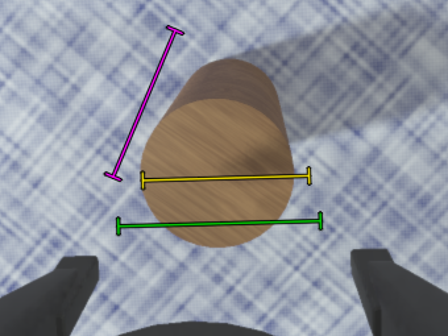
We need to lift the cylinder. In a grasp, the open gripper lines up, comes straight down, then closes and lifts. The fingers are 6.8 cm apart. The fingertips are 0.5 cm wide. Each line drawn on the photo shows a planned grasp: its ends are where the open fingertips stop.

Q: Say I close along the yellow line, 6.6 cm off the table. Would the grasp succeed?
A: Yes
